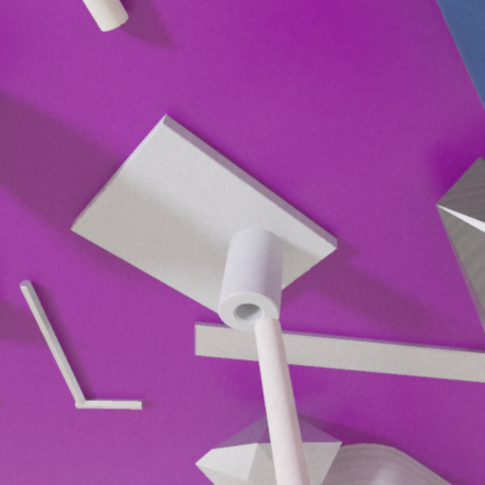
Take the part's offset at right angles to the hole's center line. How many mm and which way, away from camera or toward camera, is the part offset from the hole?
2.4 mm toward the camera.
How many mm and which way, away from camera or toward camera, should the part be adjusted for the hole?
2.4 mm away from the camera.
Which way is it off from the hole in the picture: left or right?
Right
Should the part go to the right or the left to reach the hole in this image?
The left
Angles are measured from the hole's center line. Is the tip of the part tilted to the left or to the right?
The tip is tilted to the left.
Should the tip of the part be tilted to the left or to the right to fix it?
The tip should be tilted to the right.
